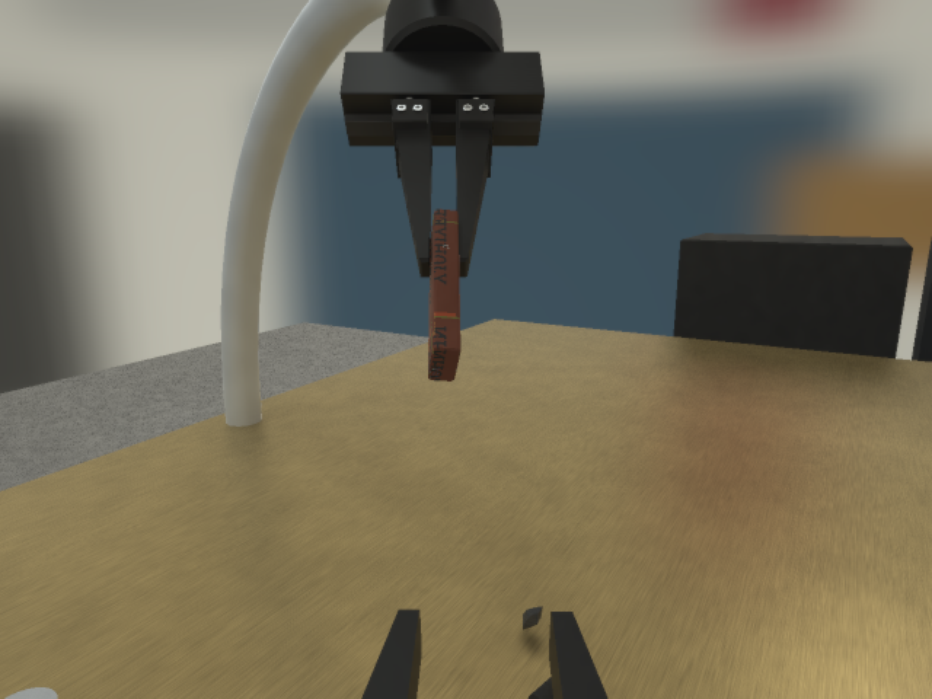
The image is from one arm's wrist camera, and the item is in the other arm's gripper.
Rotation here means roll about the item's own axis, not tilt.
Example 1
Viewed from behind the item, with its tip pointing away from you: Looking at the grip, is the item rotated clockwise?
No
